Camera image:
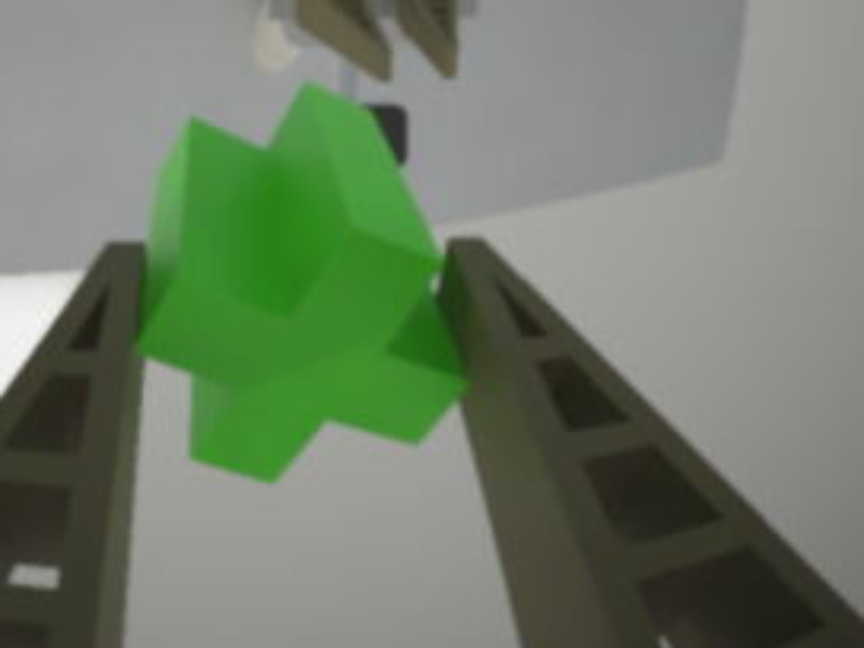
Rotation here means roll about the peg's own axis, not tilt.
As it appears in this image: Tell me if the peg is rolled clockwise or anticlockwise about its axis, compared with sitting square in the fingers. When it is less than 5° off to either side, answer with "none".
clockwise

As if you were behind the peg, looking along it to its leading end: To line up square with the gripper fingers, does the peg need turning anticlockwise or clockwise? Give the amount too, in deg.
26° anticlockwise

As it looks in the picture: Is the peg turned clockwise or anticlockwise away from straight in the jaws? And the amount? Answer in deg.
26° clockwise
